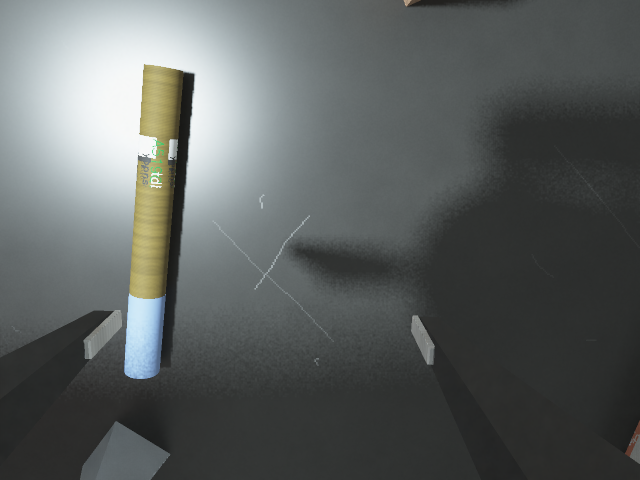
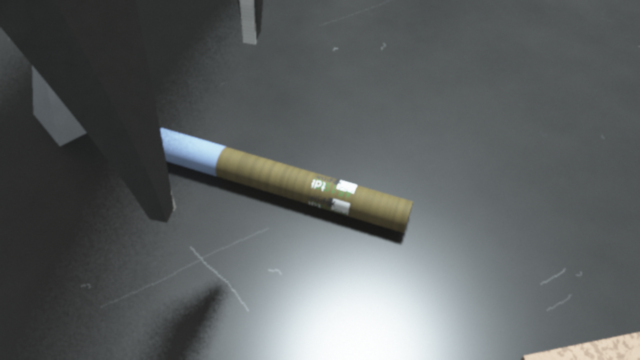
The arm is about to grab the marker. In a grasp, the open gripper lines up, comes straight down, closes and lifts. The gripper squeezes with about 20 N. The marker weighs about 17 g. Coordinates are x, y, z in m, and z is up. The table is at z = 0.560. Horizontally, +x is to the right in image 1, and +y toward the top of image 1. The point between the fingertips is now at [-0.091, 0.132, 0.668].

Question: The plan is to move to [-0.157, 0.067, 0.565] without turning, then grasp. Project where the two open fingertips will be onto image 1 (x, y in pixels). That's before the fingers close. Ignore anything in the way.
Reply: [79, 361] and [230, 363]

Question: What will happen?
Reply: It's held firmly, and lifts cleanly.

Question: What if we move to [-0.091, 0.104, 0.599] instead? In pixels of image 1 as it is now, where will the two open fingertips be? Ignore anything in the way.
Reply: [193, 316] and [374, 319]

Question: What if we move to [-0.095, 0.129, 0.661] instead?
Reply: [121, 319] and [393, 324]

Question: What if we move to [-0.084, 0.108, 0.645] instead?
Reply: [180, 361] and [414, 365]

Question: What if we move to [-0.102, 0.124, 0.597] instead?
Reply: [164, 266] and [348, 270]

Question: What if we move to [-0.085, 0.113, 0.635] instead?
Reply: [185, 333] and [406, 337]

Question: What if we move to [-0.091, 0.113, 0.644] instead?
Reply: [157, 343] and [393, 347]

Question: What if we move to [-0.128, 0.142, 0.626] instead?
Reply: [54, 242] and [276, 247]

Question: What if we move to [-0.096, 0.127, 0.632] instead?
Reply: [151, 290] and [374, 295]
